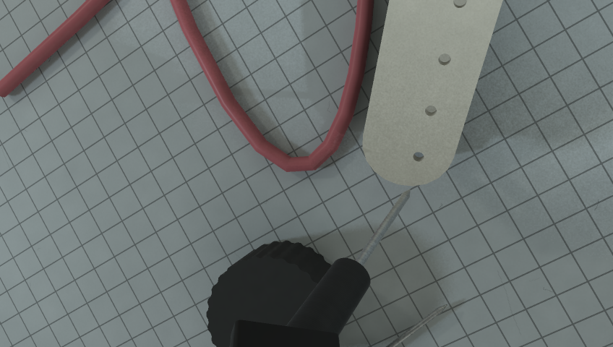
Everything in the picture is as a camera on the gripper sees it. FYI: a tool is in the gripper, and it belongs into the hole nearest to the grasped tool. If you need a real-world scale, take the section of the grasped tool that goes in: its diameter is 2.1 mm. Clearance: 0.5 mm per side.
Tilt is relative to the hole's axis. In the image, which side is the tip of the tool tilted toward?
Right

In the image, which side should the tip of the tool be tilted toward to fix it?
Left

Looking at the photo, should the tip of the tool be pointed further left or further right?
It should be pointed further left.

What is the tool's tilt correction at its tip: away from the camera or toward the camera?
The tip needs 2° away from the camera.

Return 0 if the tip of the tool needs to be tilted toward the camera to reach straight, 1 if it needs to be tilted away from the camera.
1
